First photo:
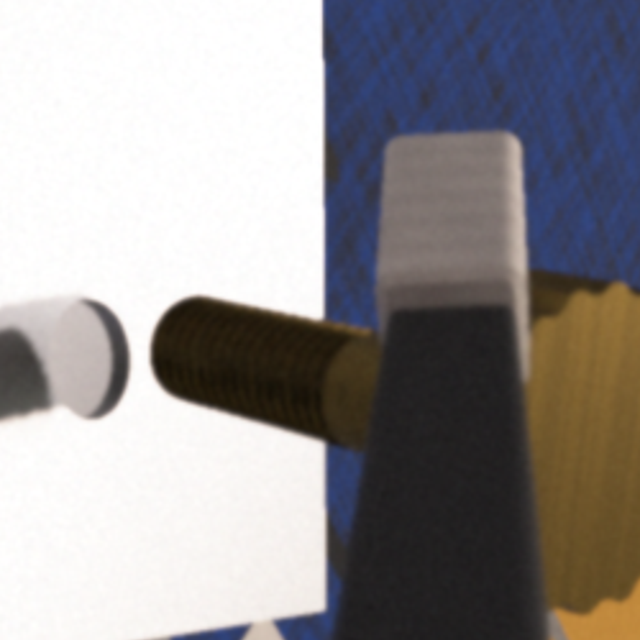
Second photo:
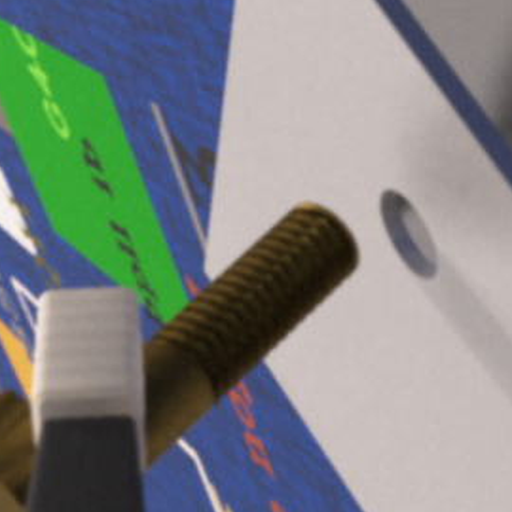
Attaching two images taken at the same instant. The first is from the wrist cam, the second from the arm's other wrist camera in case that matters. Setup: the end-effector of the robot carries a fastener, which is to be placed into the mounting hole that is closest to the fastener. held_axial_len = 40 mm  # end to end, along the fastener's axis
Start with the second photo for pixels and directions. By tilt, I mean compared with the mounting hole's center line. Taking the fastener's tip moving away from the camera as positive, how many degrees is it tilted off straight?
15°
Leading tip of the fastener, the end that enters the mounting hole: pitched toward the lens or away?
Away
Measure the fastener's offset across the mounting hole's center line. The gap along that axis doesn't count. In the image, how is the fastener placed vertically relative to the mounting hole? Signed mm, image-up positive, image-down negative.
+3.2 mm
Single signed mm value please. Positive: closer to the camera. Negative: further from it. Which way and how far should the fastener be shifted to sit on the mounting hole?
1.9
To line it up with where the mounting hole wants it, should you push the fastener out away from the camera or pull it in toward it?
Pull in
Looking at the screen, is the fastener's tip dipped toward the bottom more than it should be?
No
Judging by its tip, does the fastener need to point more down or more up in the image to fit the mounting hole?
down
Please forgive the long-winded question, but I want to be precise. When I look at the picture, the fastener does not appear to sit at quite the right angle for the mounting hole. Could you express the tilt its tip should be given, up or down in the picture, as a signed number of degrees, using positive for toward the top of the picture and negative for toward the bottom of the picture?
-12°
